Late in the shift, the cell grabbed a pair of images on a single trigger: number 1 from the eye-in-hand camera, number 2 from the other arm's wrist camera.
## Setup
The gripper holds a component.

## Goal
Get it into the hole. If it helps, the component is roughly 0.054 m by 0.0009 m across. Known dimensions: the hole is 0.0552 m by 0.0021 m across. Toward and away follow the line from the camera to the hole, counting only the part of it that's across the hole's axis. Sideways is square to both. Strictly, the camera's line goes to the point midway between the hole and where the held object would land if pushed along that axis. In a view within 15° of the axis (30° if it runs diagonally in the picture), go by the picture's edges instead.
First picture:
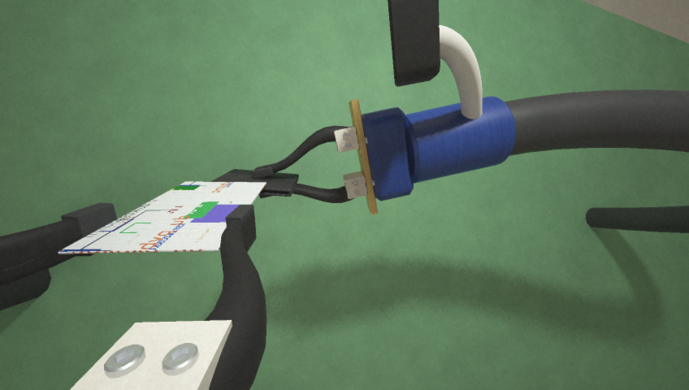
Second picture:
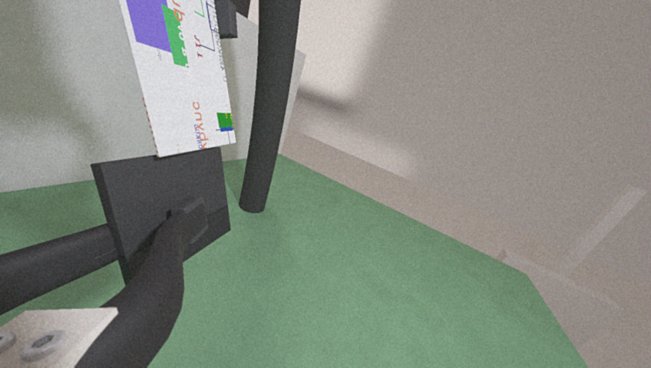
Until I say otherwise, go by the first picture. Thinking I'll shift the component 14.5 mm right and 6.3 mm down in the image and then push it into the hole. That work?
No. Tilt the component's back end 3° up in the image, pivoting on its tip. Roll it 4° clockwise, as seen from its back end. Then make that move, and guide it straight in.
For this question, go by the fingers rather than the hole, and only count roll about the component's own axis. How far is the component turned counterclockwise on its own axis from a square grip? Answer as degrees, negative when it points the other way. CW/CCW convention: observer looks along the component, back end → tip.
0
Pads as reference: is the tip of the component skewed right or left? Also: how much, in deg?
left, 2°
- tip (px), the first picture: [226, 182]
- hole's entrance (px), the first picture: [249, 190]
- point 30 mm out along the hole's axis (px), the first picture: [234, 204]
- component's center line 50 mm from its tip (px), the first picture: [190, 211]
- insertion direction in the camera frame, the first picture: [-0.08, -0.31, 0.95]
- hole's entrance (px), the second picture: [171, 153]
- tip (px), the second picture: [205, 148]
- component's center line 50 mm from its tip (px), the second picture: [183, 36]
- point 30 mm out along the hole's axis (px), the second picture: [158, 81]
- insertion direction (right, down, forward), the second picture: [0.00, 0.96, 0.28]
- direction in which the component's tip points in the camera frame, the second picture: [0.04, 0.96, 0.29]
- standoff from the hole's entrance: 0.7 mm
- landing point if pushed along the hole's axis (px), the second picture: [205, 149]
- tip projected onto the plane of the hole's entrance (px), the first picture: [227, 182]
